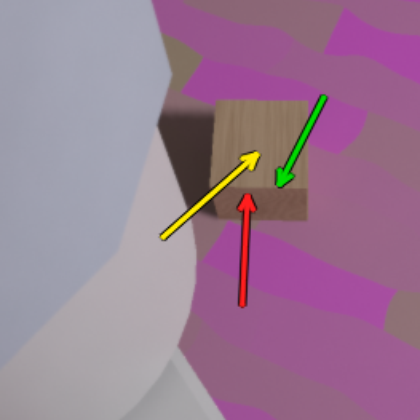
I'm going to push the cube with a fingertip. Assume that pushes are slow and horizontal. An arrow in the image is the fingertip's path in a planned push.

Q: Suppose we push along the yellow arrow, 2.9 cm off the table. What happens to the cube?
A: It slides along with almost no turn.
